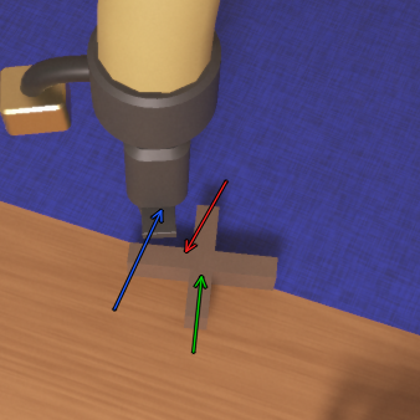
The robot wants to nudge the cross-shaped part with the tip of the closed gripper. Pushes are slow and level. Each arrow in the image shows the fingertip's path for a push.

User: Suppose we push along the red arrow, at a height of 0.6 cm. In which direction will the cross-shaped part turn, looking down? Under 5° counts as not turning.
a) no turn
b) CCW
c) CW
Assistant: b
